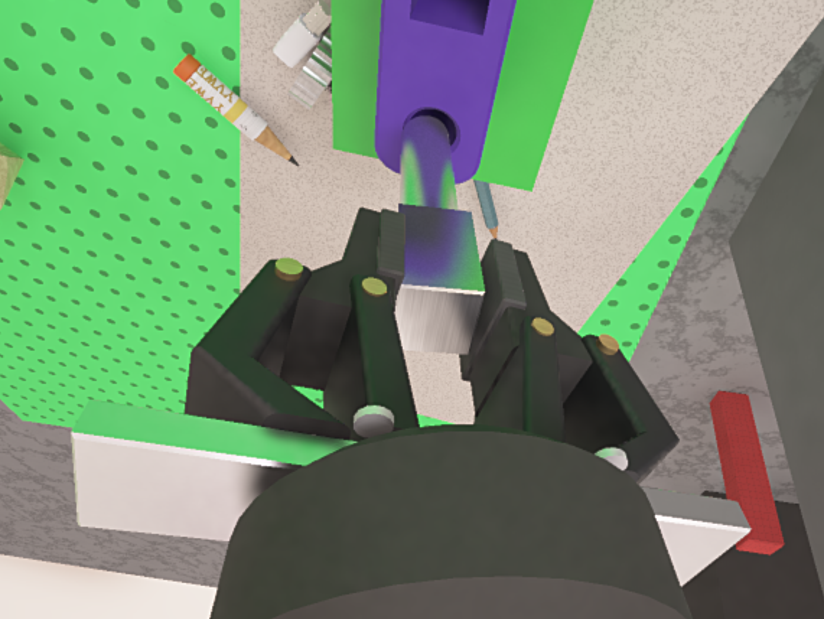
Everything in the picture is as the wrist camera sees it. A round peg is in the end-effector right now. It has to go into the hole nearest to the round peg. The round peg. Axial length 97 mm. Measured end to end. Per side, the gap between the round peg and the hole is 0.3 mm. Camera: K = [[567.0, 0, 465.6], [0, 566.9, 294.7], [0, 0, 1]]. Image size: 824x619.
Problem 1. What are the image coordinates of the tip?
(425, 139)
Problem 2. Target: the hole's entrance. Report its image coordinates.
(431, 133)
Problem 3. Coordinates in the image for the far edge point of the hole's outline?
(425, 153)
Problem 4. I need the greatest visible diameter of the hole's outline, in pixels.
50 px
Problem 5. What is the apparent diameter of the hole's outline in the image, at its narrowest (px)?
42 px
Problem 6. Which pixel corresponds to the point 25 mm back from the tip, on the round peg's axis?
(426, 171)
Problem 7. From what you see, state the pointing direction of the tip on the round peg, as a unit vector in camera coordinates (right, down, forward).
[-0.08, -0.63, 0.77]
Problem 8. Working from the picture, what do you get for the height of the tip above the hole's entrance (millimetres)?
2.3 mm
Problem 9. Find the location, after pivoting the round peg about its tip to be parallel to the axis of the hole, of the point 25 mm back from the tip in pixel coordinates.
(411, 182)
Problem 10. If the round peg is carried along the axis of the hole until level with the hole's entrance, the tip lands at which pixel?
(426, 135)
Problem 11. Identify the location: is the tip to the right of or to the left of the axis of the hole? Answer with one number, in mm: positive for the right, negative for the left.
-1.6
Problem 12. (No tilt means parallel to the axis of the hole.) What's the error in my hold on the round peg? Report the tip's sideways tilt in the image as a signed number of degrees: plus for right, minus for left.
-8°
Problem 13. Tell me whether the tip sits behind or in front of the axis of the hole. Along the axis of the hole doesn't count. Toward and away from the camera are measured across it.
behind
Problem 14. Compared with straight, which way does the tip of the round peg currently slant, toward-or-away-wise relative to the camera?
Away from the camera
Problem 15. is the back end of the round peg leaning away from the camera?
no
